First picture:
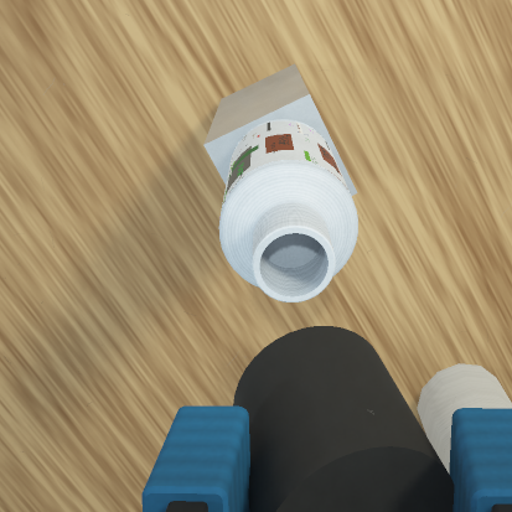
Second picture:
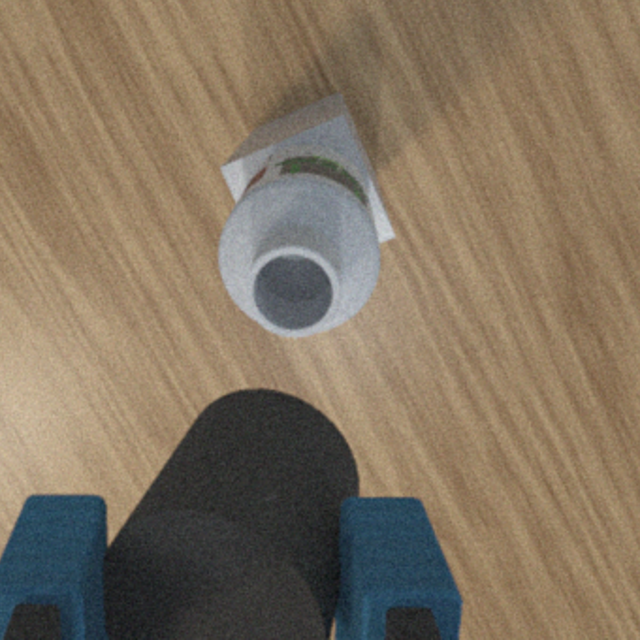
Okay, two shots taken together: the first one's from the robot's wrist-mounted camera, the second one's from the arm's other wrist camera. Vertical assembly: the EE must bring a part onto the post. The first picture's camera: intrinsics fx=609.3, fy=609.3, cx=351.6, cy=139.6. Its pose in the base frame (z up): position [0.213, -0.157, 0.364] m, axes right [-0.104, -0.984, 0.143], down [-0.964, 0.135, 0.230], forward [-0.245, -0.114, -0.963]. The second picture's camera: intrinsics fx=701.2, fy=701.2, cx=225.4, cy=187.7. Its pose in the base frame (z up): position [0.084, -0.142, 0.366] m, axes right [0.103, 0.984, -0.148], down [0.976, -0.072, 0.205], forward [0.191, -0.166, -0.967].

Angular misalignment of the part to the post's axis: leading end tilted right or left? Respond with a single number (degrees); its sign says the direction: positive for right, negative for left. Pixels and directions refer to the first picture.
-8.7
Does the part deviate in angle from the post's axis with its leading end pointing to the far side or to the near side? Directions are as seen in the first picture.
Near side
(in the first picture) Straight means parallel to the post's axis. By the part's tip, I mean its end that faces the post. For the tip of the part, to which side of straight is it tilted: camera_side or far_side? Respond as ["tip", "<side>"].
["tip", "camera_side"]
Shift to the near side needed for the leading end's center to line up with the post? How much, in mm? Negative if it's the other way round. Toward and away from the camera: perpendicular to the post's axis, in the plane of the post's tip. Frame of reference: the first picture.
-4.9
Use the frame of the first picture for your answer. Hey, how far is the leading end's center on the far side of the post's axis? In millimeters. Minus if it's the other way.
-4.9
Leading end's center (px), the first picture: (311, 395)
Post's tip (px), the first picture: (294, 265)
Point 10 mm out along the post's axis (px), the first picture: (296, 281)
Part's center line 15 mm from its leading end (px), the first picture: (334, 457)
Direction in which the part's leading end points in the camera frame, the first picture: [-0.29, -0.23, 0.93]
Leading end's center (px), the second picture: (269, 470)
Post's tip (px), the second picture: (292, 292)
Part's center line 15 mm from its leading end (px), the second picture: (241, 536)
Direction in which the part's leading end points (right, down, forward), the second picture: [0.30, -0.19, 0.94]
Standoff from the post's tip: 62.7 mm
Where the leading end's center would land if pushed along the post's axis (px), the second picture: (292, 312)
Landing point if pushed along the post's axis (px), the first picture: (293, 248)
